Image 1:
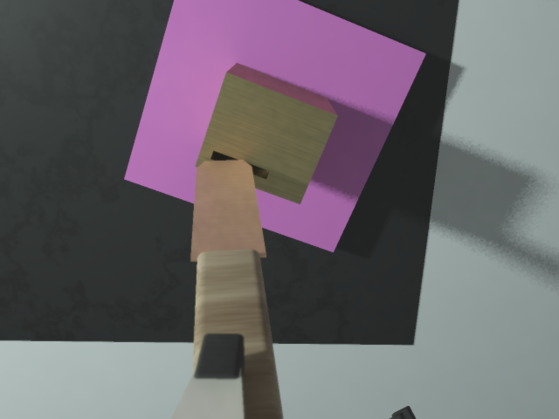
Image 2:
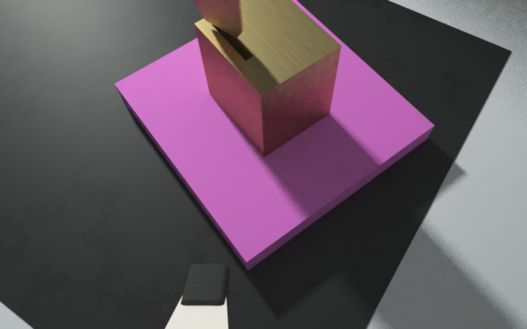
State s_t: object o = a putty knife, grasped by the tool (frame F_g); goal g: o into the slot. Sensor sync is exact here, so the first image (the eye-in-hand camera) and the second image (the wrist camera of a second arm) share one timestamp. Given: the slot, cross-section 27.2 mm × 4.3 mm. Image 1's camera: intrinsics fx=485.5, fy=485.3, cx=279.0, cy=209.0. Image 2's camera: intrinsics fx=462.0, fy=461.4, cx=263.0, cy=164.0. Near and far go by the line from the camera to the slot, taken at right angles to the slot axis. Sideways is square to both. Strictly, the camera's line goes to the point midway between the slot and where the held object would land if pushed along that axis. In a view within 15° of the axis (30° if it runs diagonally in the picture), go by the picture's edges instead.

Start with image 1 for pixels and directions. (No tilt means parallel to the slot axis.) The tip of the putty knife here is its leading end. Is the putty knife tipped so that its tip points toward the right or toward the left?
Its tip points toward the left.

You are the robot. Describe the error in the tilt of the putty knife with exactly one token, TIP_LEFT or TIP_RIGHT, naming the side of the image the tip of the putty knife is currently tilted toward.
TIP_LEFT

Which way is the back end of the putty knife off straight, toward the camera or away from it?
Away from the camera, by 6.5°.

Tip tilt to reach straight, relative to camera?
6.5° away from the camera.

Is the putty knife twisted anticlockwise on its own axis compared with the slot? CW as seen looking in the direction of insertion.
Yes

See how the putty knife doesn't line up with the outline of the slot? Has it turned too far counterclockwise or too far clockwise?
counterclockwise
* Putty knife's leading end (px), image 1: (223, 161)
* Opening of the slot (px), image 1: (240, 165)
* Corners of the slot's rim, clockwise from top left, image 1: (213, 150), (269, 171), (266, 179), (210, 159)
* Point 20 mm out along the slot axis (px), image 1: (236, 178)
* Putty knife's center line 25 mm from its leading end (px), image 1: (225, 186)
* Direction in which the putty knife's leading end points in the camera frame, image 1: [-0.12, -0.50, 0.86]
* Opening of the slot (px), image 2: (232, 40)
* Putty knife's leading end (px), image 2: (221, 28)
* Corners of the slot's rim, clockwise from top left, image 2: (211, 24), (219, 20), (253, 56), (245, 60)
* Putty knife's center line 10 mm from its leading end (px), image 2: (219, 15)
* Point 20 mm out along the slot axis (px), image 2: (227, 6)
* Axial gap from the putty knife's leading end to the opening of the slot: 1.3 mm
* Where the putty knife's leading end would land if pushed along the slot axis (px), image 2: (221, 30)
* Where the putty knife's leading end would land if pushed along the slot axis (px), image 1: (224, 160)
